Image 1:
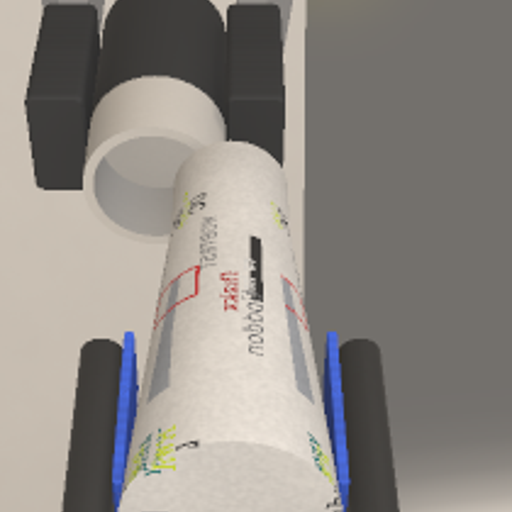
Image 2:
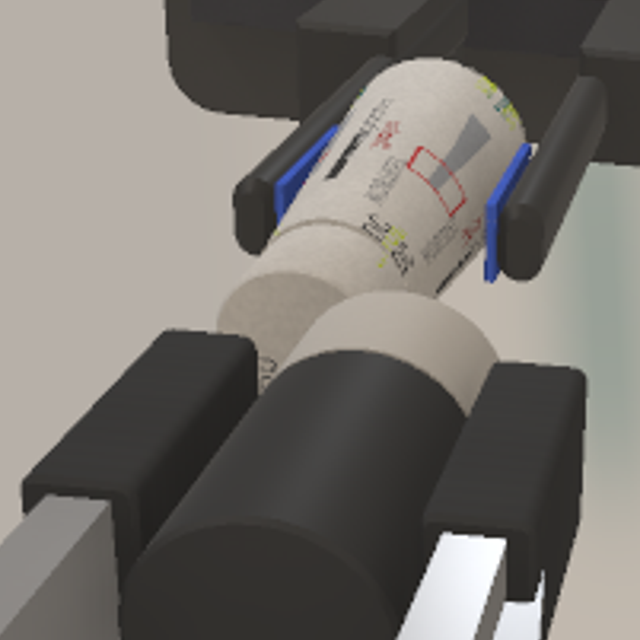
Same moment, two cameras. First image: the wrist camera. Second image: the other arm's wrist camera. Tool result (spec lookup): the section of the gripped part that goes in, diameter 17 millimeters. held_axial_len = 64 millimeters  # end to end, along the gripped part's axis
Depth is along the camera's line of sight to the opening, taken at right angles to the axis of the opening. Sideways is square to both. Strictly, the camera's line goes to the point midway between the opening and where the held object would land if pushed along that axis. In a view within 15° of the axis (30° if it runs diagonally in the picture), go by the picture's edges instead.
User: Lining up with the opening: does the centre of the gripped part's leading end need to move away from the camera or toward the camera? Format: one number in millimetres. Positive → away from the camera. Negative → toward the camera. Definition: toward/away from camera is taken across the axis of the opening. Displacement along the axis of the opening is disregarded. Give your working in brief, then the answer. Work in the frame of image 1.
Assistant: Image 1: leading end at (230, 186), opening at (154, 187)
Image 2: leading end at (295, 345), opening at (401, 390)
Let g be the gap along the axis, d the offset away from image 1's camera, and s the offset to the right in image 1
s ≈ 11.4 mm
In image 1 it looks -1.2 mm out along the axis: 0.6 g + 0.8 d - 0.04 s = -1.2
In image 2 it looks -0.9 mm out along the axis: 0.5 g - 0.76 d - 0.42 s = -0.9
Solving: g = 3.0 mm, d = -3.2 mm
Answer: 3.2
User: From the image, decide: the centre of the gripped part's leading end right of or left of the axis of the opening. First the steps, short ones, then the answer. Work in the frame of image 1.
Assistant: Leading end at (230, 186), opening at (154, 187)
Gap along the axis ≈ 3.0 mm
Pushed straight in, it lands at (230, 174)
Its miss has a component of 75.4 px right
Scale that way ≈ 6.6 px/mm
Offset = 75.4 / 6.6 = 11.4 mm
Answer: right
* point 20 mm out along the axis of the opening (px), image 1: (148, 273)
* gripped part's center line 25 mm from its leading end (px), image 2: (361, 256)
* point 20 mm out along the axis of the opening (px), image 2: (445, 312)
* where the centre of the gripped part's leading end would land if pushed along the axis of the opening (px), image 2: (286, 357)
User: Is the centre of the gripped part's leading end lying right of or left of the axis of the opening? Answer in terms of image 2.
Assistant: left
